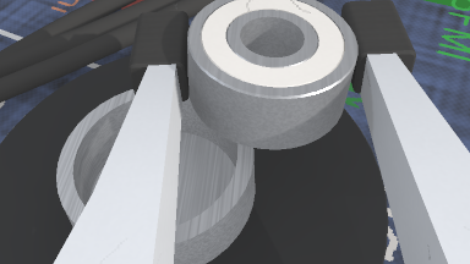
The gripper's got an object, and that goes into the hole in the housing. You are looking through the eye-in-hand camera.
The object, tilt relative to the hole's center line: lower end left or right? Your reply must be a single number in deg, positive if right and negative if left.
-5.2
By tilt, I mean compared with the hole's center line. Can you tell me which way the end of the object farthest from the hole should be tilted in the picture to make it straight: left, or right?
Left
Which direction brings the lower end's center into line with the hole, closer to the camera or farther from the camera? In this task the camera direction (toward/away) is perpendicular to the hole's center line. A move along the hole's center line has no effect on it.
Closer
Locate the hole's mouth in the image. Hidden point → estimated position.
(155, 154)
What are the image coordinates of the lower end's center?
(266, 87)
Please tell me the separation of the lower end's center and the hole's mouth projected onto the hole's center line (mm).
6.3 mm
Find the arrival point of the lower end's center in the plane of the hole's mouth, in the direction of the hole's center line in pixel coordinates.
(266, 108)
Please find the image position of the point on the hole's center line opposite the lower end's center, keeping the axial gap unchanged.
(150, 132)
